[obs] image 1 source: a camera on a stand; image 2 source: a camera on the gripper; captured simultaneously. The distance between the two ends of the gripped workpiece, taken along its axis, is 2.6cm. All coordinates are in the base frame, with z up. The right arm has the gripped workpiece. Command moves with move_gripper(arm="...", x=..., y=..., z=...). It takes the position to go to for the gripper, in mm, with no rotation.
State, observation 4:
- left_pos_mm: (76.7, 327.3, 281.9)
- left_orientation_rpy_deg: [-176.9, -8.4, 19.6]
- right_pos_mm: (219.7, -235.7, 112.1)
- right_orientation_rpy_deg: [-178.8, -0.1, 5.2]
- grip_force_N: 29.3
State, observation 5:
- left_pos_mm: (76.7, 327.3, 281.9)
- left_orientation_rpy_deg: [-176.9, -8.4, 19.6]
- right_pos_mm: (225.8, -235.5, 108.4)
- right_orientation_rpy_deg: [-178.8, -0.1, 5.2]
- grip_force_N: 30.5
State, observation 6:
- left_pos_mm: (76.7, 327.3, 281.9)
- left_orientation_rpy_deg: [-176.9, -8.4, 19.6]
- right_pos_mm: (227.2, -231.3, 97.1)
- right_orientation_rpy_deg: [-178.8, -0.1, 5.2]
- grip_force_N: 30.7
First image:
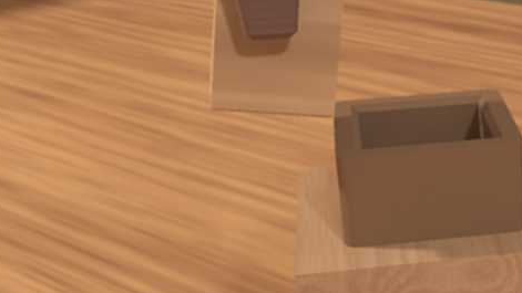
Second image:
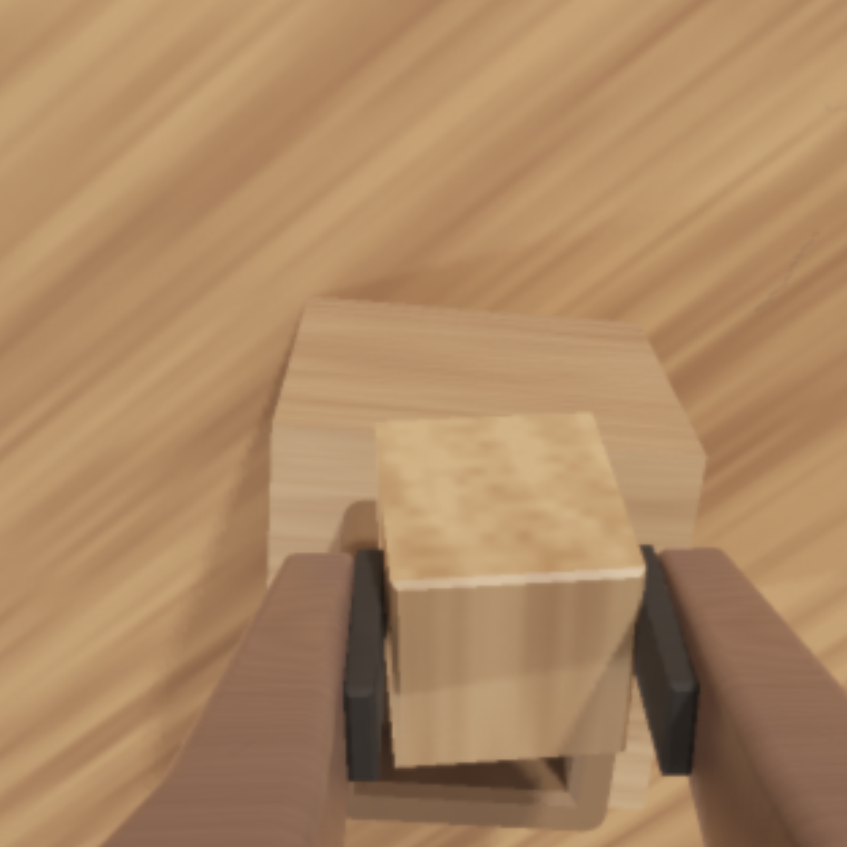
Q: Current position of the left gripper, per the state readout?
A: (76.7, 327.3, 281.9)
